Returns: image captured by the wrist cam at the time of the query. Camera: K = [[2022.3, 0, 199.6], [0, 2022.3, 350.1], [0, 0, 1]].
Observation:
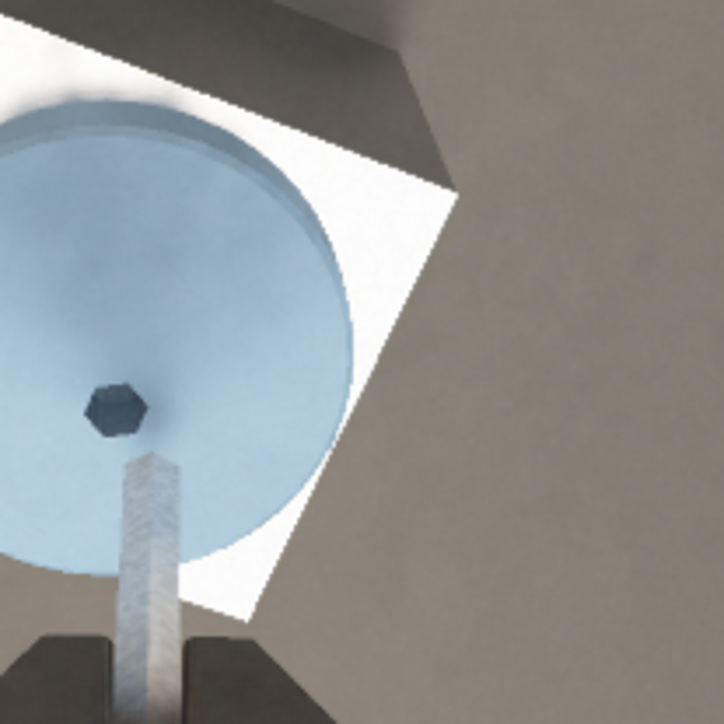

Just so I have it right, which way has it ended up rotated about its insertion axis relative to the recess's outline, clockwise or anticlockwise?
Anticlockwise
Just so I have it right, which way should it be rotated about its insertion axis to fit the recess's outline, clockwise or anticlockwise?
Clockwise
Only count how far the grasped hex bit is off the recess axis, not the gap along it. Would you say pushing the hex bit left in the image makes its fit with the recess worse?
No
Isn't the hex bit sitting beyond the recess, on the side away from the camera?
Yes
